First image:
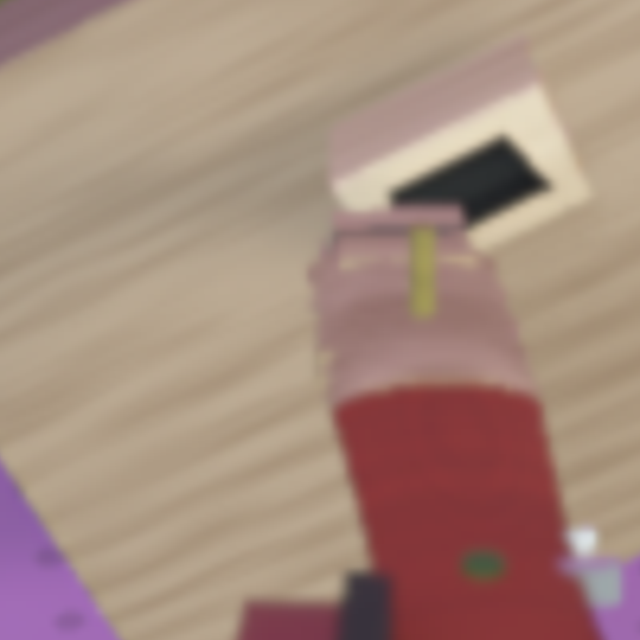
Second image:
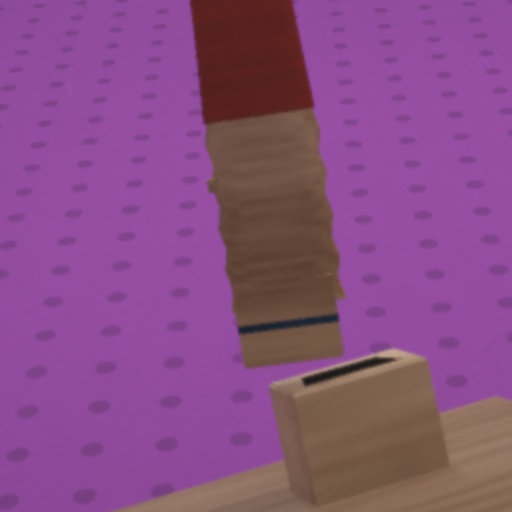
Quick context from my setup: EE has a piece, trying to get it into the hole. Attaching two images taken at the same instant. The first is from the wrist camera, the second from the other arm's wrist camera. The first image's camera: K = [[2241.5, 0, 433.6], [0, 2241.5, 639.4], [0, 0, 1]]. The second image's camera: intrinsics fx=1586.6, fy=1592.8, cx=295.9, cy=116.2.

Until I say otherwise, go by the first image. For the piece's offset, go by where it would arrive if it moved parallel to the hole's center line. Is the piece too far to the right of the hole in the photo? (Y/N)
N
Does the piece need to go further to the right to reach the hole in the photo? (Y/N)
Y
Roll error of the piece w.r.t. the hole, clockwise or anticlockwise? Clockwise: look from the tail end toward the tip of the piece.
clockwise
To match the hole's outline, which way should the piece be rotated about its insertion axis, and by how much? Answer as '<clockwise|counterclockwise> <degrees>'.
counterclockwise 27
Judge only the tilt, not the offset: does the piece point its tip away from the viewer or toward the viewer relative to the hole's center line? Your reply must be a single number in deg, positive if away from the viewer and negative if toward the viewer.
-1
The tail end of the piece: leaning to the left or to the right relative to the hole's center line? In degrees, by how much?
right, 3°
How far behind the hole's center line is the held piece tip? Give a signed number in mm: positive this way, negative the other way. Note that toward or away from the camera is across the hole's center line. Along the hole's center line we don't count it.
+1.6
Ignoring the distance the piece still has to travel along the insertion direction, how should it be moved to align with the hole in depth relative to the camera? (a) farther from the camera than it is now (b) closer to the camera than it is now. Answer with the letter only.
b
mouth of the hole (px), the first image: (462,193)
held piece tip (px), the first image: (395,239)
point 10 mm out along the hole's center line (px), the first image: (471,247)
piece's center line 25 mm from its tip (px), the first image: (434,398)
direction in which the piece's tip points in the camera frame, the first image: [-0.10, -0.52, 0.85]
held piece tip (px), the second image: (297,358)
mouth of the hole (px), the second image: (346,369)
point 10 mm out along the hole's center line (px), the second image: (327,280)
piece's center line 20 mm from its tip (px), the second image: (268,176)
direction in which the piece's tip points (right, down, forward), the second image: [0.16, 0.99, 0.05]
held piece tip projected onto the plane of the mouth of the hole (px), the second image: (302,382)
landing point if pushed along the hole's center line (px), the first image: (394,225)
